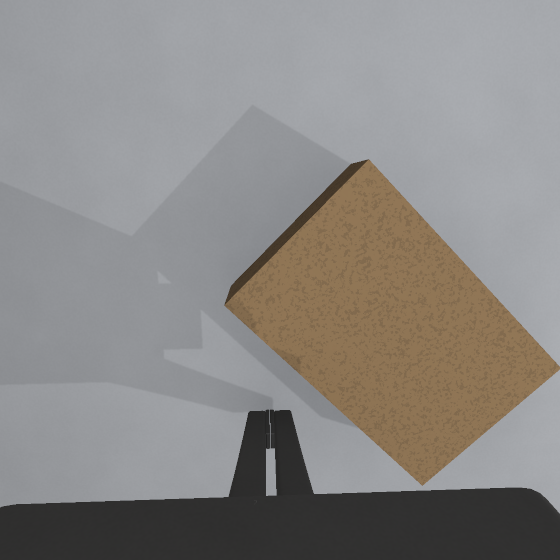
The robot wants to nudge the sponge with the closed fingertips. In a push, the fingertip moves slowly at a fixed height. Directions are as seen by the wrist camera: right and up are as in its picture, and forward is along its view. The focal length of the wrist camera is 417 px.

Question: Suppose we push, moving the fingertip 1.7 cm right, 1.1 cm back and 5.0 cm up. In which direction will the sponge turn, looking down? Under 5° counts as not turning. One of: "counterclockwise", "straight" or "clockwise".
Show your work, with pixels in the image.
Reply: The push goes from [269, 416] to [317, 288].
In the image, it goes mostly up.
The center of mass is at [386, 324]. Projected to the push's height, it's at [379, 316].
The push's line passes left of the center of mass.
Pushing up, left of the center of mass, turns it clockwise.
Answer: clockwise
